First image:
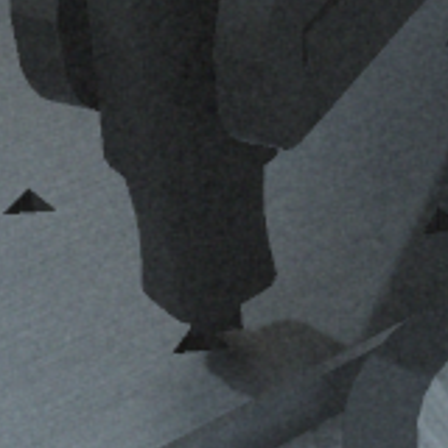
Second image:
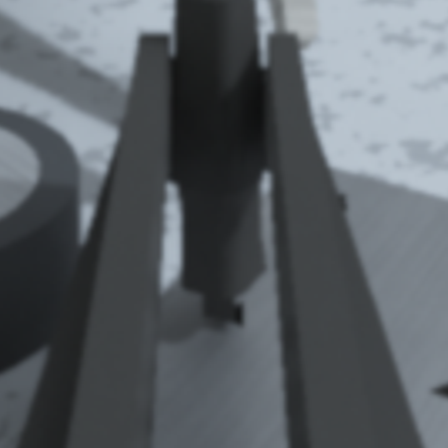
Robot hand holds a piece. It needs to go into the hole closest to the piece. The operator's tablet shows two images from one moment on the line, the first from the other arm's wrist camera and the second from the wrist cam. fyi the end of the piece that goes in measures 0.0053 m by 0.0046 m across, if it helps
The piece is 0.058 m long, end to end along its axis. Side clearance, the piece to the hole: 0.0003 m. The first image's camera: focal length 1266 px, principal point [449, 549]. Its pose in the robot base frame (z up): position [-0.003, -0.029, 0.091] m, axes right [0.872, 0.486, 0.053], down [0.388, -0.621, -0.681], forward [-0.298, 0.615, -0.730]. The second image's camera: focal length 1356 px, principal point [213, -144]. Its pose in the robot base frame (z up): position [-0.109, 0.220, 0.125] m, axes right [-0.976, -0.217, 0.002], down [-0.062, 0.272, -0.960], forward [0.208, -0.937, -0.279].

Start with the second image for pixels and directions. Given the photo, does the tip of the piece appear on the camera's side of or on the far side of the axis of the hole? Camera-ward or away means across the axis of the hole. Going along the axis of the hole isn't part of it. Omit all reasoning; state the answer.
camera's side
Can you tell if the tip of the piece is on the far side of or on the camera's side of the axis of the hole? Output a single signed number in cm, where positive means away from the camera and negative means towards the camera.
-0.20
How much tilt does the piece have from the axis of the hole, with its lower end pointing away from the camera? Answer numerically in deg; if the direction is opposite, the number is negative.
-6
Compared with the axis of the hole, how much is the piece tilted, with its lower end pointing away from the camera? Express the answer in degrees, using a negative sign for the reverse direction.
-6
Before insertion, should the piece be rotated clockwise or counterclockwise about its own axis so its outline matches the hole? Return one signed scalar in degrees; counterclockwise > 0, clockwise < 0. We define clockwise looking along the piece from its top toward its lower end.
-3
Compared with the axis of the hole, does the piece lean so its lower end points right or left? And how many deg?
right, 2 degrees
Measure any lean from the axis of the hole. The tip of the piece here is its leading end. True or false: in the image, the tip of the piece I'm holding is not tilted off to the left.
True
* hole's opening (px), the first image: [199, 340]
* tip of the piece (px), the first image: [215, 323]
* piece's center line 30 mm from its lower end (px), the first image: [181, 69]
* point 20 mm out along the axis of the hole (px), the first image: [180, 170]
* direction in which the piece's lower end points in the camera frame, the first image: [-0.05, 0.59, 0.80]
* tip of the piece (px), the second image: [224, 315]
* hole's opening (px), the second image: [231, 314]
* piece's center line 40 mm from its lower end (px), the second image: [216, 45]
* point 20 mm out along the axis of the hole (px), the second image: [232, 190]
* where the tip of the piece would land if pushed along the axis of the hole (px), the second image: [224, 322]
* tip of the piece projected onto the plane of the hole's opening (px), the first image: [216, 331]
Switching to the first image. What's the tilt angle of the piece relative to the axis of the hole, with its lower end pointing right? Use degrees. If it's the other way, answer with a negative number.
1
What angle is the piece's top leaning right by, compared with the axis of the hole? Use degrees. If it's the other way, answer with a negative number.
-1
